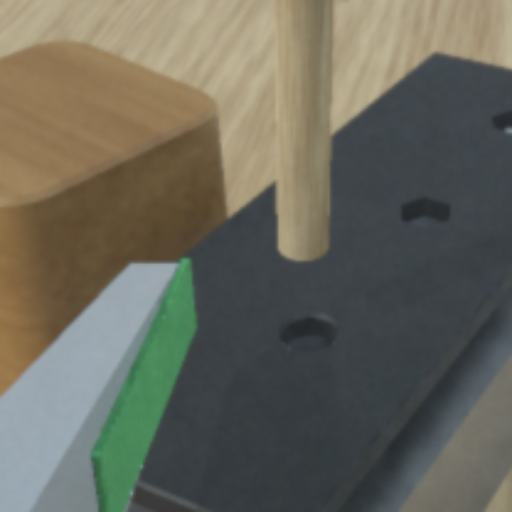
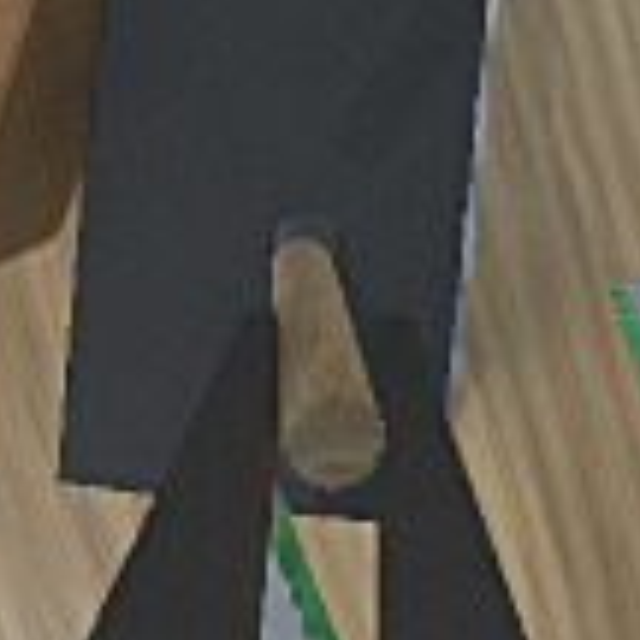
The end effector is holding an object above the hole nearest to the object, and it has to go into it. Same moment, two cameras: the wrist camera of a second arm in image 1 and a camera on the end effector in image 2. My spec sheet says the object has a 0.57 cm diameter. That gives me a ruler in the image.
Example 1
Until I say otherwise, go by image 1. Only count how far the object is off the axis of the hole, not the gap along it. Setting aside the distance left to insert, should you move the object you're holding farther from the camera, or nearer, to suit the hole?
Farther
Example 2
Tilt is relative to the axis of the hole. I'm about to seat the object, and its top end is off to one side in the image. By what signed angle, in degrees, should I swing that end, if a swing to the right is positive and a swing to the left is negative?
-3°
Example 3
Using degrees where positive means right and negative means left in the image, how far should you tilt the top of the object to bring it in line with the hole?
-3°
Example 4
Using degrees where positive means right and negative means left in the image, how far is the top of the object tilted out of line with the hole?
3°
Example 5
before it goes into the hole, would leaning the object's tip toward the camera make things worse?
no
